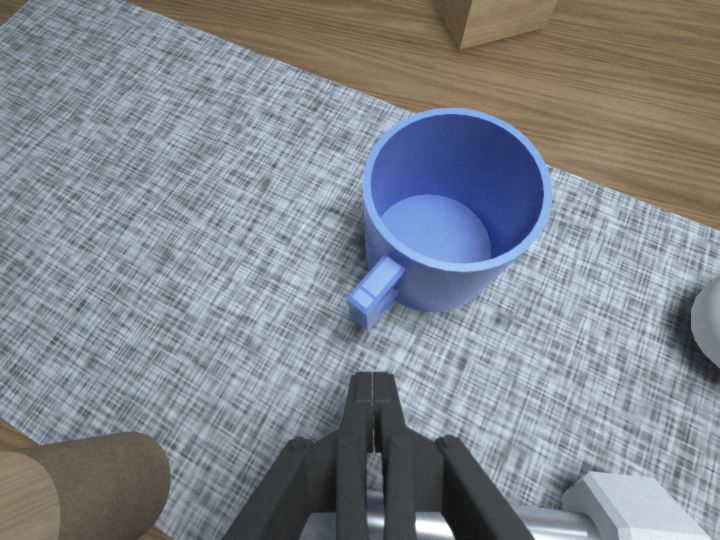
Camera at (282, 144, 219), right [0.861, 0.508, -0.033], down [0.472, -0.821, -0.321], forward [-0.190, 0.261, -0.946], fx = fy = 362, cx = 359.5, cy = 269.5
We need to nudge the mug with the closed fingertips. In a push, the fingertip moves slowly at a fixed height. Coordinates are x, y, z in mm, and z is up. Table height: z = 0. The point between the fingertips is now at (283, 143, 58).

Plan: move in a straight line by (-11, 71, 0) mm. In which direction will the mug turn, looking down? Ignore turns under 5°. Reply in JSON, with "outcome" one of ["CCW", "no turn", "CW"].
{"outcome": "no turn"}
